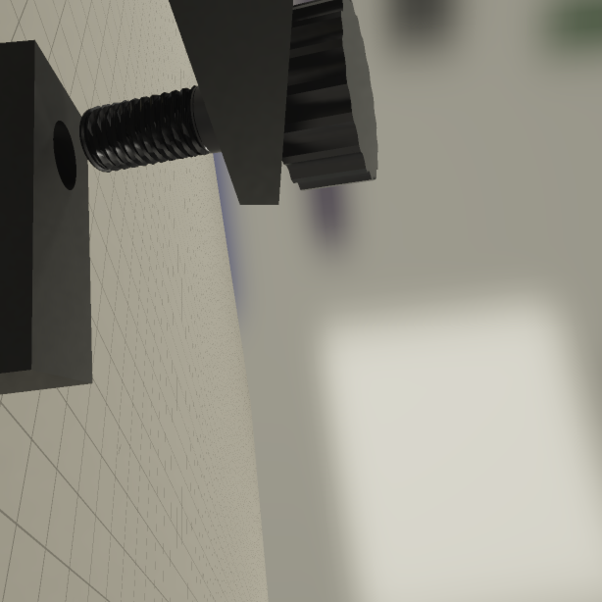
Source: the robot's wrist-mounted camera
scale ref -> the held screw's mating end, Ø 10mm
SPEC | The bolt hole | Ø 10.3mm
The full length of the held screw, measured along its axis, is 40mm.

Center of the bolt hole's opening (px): (65, 155)
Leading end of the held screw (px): (98, 140)
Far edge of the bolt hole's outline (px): (75, 154)
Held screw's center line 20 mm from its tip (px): (219, 117)
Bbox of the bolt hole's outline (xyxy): [53, 120, 76, 190]
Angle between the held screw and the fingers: 71.9 degrees
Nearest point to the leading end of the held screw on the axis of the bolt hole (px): (96, 152)
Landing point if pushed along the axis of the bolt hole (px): (67, 143)

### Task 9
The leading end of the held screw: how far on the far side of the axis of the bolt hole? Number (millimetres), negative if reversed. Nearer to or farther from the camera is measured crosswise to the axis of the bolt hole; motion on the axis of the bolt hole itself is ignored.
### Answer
2.1

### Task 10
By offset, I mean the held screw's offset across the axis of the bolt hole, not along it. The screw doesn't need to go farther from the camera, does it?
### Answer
No, it doesn't.

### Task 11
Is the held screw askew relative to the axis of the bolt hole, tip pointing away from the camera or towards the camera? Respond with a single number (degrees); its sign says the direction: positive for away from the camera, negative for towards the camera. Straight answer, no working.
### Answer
19.8

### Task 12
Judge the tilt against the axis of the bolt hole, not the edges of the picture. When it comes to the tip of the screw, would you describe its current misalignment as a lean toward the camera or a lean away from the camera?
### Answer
Away

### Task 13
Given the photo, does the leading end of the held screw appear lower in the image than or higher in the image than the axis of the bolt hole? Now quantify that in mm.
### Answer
1.7 mm higher

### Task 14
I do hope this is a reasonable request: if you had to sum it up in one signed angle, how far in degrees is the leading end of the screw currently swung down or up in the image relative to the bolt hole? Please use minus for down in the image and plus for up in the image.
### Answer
-4.4°

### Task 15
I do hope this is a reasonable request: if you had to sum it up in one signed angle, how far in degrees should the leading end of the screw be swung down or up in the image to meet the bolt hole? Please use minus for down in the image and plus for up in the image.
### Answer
+4.4°
